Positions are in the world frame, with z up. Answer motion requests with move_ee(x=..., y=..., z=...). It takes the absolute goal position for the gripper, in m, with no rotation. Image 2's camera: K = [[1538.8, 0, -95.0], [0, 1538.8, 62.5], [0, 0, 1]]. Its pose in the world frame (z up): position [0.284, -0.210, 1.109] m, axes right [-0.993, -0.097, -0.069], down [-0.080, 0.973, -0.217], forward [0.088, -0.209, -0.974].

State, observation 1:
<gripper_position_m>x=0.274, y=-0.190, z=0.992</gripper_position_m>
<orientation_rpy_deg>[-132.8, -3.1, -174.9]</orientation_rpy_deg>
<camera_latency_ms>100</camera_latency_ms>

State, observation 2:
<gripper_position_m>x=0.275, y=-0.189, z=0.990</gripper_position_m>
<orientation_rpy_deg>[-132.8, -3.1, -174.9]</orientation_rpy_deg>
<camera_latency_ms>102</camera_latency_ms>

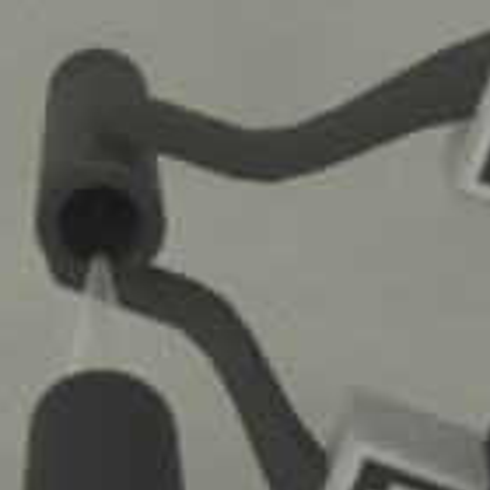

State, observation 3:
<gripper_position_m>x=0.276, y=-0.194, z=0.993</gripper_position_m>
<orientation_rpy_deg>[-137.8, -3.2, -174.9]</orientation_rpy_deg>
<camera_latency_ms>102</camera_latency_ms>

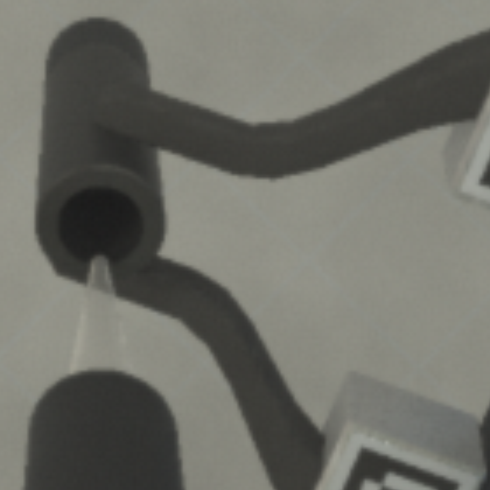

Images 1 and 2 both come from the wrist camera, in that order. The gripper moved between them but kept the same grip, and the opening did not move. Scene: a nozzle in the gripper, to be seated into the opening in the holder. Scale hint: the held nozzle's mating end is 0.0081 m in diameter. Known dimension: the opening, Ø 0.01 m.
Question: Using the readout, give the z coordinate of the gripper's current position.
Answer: 0.993 m

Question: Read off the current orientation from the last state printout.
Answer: [-137.8, -3.2, -174.9]

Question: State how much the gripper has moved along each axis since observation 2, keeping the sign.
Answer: x=0.001, y=-0.005, z=0.003
